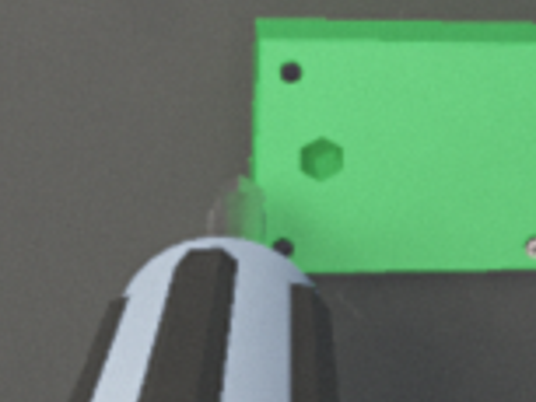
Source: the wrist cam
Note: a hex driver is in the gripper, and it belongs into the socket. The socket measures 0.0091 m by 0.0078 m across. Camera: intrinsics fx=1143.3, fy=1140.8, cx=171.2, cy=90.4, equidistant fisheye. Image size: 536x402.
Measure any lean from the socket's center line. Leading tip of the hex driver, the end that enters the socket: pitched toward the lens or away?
Away
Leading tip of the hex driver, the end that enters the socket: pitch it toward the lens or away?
Toward the lens
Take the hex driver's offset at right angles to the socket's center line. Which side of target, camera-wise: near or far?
Near.
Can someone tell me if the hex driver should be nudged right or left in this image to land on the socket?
It should be nudged right.
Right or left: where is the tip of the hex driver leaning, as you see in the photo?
right
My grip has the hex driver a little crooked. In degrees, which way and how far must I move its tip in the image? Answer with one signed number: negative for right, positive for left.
3°
